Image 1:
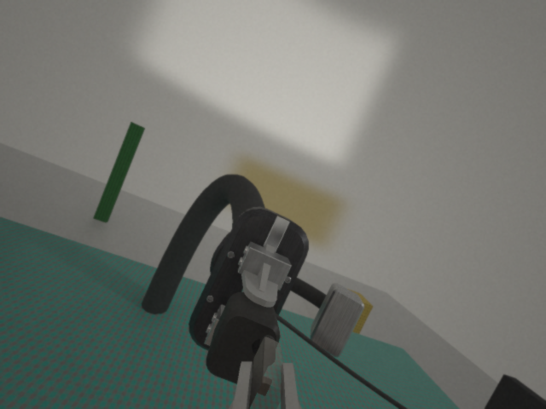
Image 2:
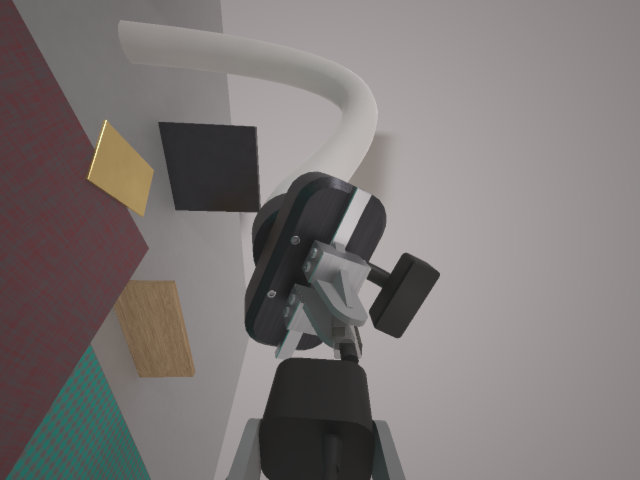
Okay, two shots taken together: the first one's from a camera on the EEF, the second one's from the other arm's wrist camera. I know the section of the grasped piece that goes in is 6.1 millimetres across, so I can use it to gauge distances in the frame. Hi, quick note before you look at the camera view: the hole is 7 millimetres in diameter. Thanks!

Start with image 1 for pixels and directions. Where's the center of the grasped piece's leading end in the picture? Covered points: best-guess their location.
[267, 342]
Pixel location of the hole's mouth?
[259, 347]
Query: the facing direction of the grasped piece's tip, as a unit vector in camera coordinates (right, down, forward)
[-0.01, -0.03, 1.00]
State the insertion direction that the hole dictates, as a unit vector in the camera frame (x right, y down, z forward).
[-0.10, 0.01, 0.99]
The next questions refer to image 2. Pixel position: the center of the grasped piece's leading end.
[350, 361]
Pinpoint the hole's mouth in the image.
[332, 373]
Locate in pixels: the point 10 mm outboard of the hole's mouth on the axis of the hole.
[333, 351]
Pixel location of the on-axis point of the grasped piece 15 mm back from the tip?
[345, 335]
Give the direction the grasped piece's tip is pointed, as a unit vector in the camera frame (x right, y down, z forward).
[0.01, 0.24, -0.97]
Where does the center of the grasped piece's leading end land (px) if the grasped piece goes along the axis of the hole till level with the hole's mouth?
[350, 373]
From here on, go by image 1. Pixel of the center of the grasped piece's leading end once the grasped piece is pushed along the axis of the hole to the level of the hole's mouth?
[266, 334]
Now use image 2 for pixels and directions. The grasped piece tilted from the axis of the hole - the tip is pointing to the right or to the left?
Right
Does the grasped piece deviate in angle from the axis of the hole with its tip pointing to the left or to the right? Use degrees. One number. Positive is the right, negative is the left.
5
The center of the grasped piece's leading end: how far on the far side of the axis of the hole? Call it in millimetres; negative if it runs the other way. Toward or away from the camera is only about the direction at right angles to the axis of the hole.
0
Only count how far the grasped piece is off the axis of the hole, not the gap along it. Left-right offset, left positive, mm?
-6 mm
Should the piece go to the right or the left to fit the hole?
It should go to the left.
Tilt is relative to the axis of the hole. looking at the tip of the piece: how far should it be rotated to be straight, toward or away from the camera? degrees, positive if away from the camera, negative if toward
+4°
